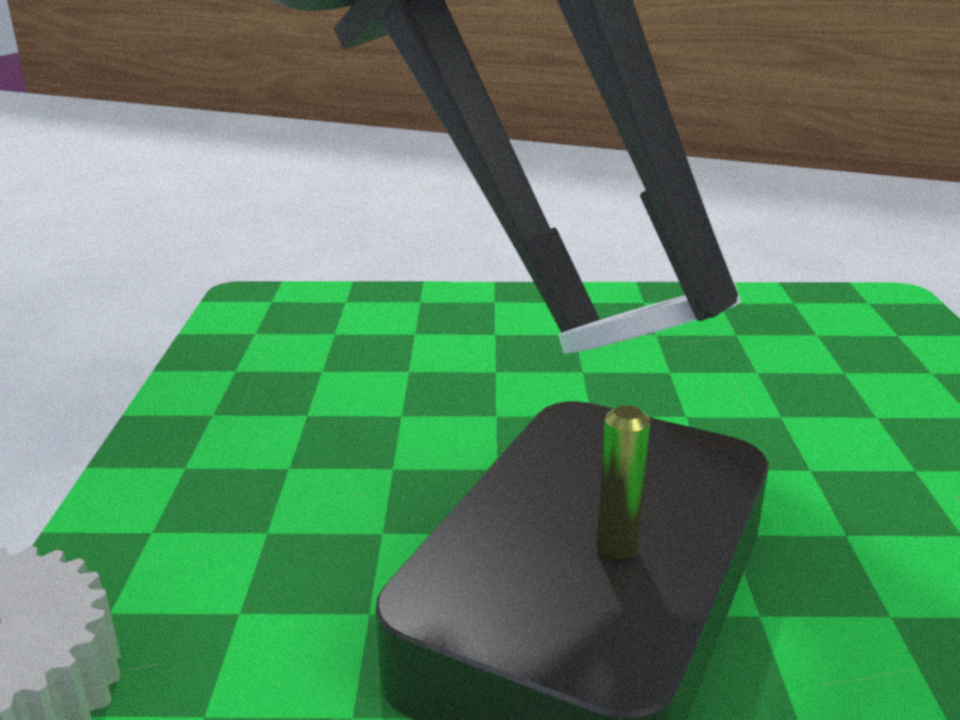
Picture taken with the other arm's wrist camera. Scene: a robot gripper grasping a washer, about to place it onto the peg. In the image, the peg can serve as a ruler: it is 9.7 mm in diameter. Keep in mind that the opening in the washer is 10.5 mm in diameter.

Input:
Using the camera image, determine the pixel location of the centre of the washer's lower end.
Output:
(650, 328)
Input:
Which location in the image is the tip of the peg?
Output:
(628, 412)
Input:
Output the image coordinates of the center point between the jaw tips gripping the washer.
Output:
(647, 327)
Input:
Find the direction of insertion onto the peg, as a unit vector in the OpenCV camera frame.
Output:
[0.00, 0.89, 0.46]
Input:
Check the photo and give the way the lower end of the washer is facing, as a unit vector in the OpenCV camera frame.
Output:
[0.29, 0.96, 0.03]
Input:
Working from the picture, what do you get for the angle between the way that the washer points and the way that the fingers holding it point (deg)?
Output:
11.4 deg
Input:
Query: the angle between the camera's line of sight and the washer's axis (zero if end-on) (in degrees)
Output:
87.0 deg
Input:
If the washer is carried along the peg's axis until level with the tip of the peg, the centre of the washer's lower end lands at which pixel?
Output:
(643, 405)
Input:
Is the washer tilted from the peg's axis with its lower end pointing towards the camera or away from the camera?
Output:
towards
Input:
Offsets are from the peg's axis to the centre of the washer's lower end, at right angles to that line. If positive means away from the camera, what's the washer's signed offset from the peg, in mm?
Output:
+4 mm
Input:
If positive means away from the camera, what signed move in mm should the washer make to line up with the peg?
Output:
-4 mm
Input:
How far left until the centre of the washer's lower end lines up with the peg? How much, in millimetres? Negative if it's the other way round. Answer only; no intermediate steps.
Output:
+3
